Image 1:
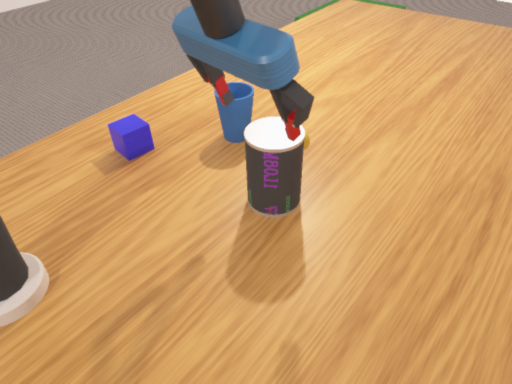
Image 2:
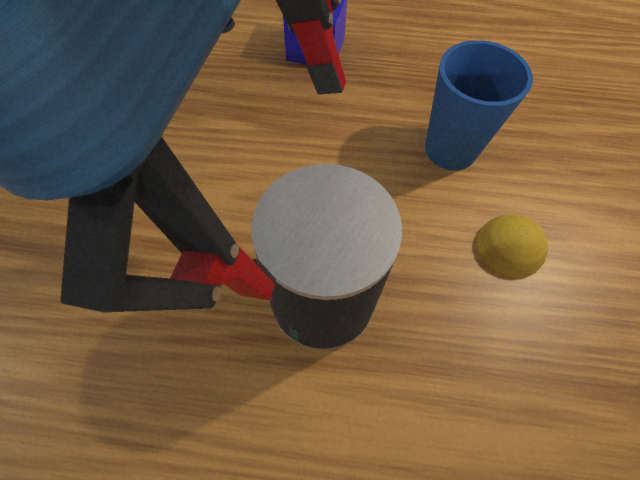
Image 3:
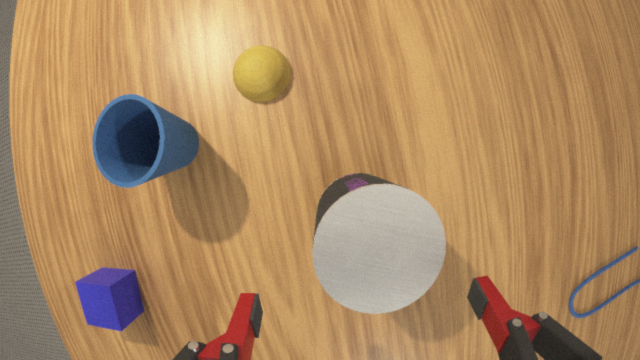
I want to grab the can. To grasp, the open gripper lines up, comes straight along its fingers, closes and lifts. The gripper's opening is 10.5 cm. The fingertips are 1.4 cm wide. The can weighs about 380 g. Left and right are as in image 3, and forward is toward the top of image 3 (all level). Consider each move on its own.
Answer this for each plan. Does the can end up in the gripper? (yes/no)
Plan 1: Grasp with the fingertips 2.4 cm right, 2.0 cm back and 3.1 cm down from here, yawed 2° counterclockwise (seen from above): no
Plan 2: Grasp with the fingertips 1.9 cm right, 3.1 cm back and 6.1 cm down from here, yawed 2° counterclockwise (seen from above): no
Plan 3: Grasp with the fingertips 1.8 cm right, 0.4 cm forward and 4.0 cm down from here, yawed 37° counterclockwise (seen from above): yes
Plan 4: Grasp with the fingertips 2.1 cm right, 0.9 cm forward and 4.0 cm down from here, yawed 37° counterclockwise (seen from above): yes
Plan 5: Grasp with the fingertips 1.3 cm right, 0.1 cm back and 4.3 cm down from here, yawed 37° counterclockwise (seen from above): yes
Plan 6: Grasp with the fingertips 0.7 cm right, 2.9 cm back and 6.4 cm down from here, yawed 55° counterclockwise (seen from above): no
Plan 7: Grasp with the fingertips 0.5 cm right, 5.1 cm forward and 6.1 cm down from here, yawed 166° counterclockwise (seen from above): no
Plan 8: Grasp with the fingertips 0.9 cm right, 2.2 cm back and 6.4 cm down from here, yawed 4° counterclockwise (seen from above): no
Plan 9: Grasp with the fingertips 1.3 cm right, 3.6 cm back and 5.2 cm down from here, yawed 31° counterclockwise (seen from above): no
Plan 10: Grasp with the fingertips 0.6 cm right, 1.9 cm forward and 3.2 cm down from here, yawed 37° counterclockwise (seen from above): yes
